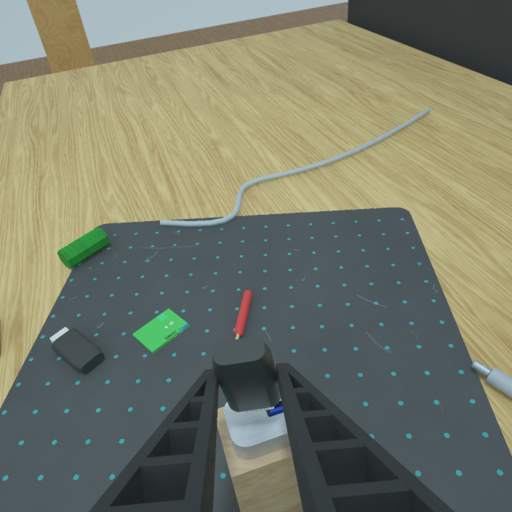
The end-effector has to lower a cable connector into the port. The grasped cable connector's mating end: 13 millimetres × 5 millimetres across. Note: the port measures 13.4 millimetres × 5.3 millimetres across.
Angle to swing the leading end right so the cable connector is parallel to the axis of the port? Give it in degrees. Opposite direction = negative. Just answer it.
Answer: -4
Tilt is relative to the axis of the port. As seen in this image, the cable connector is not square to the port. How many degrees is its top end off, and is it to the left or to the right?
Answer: 4 degrees, to the left
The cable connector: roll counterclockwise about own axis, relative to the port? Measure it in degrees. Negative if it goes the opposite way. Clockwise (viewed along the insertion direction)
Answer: -13
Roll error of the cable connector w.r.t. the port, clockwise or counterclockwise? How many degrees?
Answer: Clockwise, 13 degrees
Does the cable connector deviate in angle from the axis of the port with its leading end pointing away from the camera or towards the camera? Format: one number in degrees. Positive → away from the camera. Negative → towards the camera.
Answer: 8
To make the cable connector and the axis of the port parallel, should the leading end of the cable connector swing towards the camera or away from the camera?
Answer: Towards
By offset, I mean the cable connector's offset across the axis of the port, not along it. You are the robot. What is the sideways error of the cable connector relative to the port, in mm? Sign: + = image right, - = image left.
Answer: -9.7 mm
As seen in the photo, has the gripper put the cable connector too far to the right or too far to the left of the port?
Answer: It has put it too far to the left.
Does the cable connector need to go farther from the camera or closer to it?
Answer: Farther from the camera, by 2.4 mm.
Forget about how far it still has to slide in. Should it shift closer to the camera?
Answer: No
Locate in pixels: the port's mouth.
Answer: (282, 406)
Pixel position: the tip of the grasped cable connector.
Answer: (257, 405)
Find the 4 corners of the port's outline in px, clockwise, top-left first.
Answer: (264, 406), (295, 395), (300, 406), (268, 417)
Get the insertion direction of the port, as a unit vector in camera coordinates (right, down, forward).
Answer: [0.09, 0.77, 0.64]
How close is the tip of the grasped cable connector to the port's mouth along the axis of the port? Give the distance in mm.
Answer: 6.8 mm
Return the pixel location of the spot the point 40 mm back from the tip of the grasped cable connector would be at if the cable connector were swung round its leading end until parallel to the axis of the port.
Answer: (246, 338)
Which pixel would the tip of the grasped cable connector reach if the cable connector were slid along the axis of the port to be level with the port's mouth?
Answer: (258, 414)
